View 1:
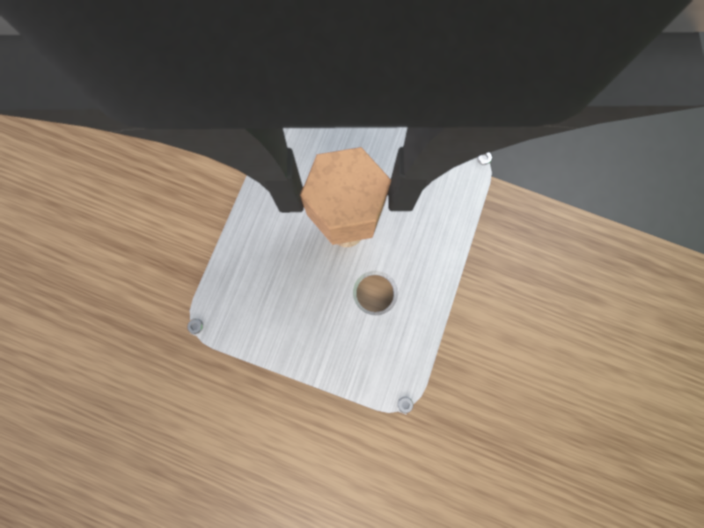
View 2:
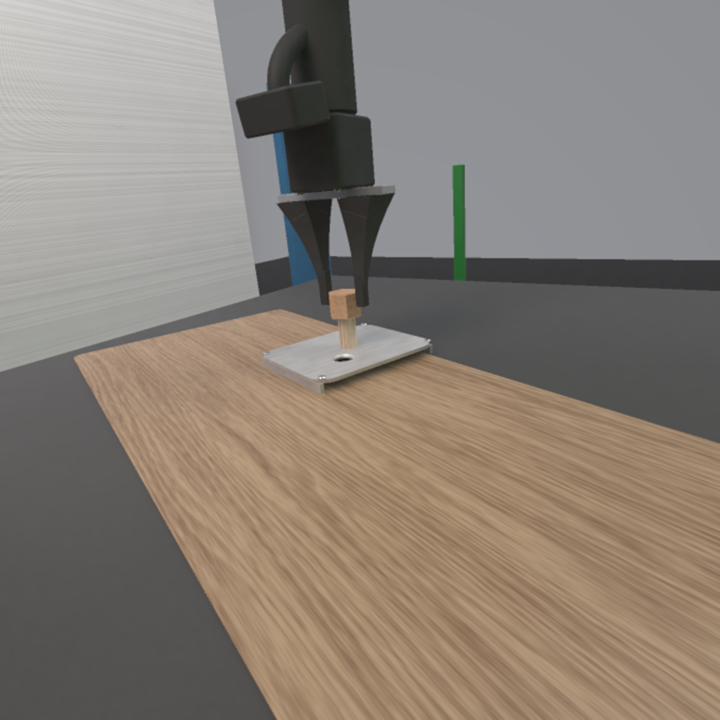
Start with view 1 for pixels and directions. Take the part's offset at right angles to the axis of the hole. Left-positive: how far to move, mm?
-11.2 mm

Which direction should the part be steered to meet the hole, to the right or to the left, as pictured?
It should be steered to the right.

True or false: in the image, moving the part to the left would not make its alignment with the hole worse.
False

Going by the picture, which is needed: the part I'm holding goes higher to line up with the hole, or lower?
lower

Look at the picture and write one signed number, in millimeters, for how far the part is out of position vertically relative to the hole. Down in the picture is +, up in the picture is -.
-25.4 mm
